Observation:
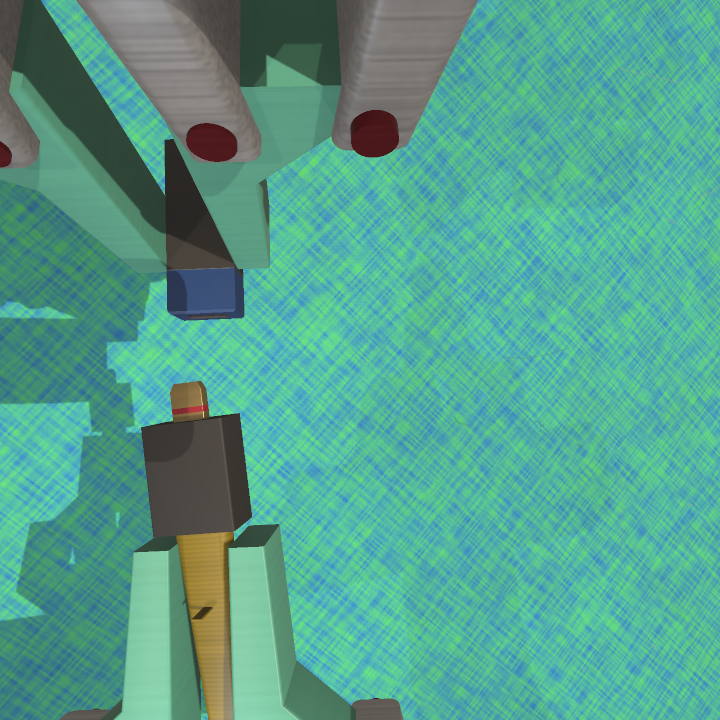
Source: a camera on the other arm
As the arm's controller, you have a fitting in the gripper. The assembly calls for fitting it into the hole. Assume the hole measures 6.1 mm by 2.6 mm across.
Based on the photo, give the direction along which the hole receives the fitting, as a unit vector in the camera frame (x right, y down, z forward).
[-0.05, -1.00, 0.08]
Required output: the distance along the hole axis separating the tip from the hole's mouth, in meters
0.0107
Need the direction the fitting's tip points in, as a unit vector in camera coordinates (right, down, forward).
[-0.13, -0.99, 0.04]
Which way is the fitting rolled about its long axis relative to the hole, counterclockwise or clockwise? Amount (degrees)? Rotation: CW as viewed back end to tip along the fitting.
13.2 degrees counterclockwise
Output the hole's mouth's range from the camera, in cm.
8.0 cm
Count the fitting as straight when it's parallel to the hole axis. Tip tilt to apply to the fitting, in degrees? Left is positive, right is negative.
-5.1°
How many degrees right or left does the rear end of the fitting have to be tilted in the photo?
5.1° left.
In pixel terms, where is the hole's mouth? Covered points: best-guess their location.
x=207, y=316
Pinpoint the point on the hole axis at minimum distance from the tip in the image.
x=209, y=382
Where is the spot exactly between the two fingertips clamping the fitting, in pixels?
x=211, y=537
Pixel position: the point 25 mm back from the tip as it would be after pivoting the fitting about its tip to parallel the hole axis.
x=190, y=546
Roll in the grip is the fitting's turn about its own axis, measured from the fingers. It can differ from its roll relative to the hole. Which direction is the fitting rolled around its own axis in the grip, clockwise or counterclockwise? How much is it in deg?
9.0 degrees counterclockwise
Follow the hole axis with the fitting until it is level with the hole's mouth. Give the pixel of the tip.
x=185, y=315
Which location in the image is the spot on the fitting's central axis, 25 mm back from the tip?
x=206, y=542
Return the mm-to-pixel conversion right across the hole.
6.4
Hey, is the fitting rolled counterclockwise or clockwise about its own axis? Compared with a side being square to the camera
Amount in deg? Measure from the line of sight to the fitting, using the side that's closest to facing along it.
30.7 degrees counterclockwise
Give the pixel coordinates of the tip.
x=187, y=382
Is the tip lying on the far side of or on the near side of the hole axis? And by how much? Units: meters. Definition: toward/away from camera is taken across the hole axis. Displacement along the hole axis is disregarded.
0.0012 m to the near side
